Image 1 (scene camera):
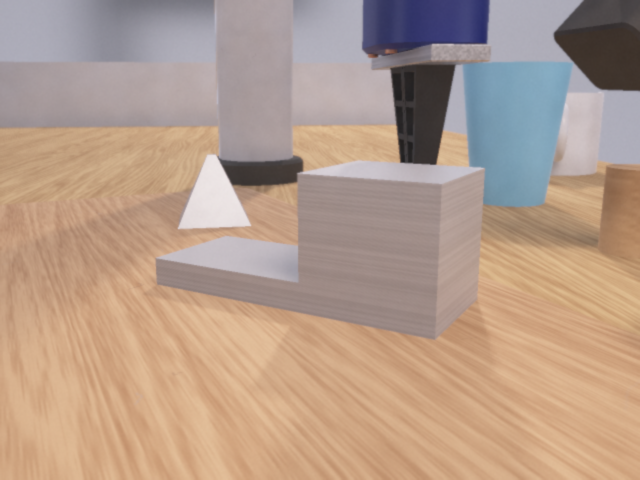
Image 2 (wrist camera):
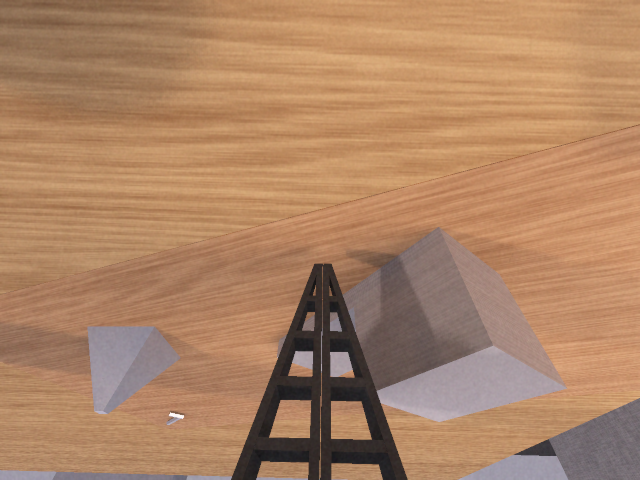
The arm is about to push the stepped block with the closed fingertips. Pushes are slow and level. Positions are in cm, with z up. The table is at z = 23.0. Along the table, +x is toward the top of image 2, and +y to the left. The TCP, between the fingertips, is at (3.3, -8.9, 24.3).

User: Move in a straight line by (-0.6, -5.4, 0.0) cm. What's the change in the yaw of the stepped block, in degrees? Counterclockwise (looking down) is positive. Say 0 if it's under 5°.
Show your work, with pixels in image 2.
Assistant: The push goes from (322, 266) to (447, 277).
In image 2, it goes mostly right.
The center of mass is at (410, 331). Projected to the push's height, it's at (406, 315).
The push's line passes above the center of mass.
Pushing right, above the center of mass, turns it clockwise.
Answer: -23

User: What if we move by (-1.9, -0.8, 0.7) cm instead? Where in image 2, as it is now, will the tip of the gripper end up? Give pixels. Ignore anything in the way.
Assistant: (340, 307)
